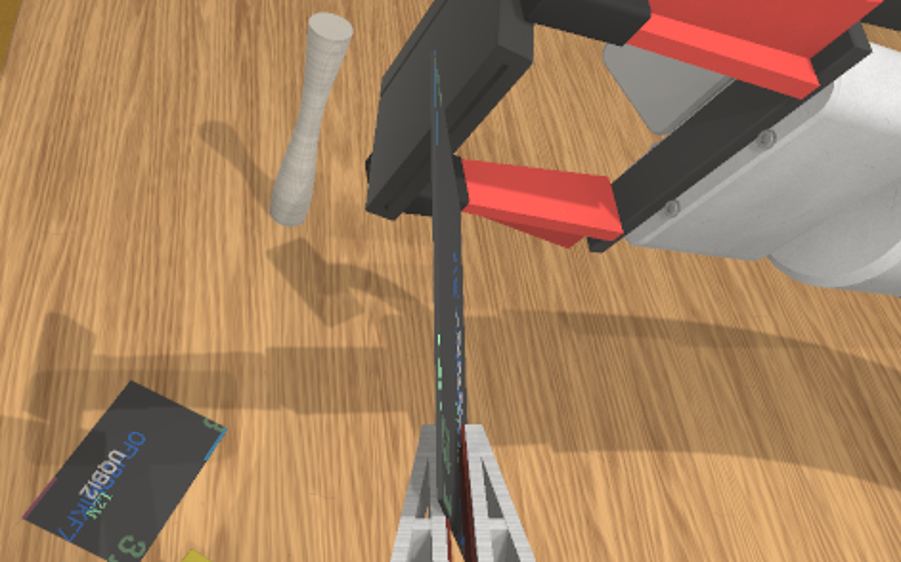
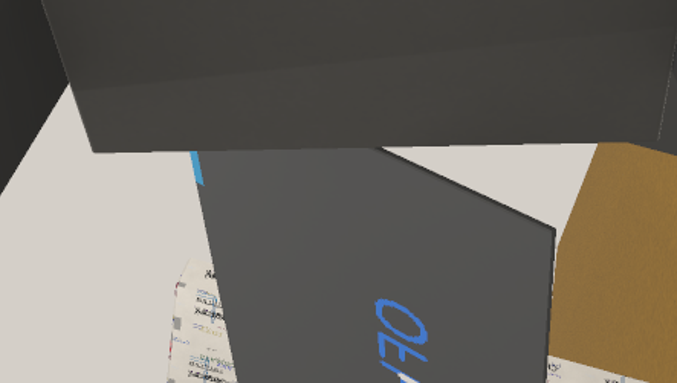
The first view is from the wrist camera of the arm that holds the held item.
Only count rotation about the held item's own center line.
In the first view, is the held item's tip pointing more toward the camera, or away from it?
Away
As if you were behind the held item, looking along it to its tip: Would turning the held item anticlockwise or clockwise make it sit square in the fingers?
Clockwise
